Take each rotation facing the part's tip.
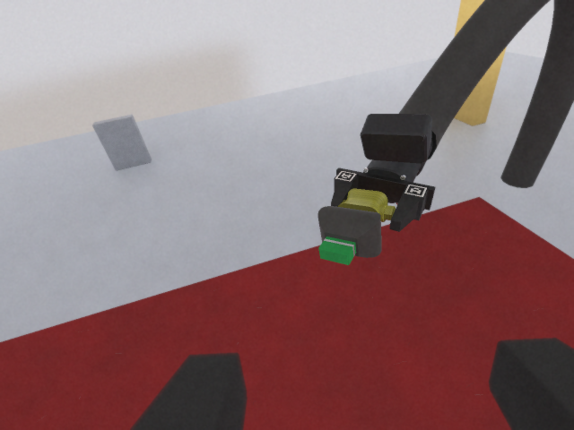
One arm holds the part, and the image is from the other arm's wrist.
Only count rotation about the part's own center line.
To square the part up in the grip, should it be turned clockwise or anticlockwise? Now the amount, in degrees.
Clockwise, 7 deg
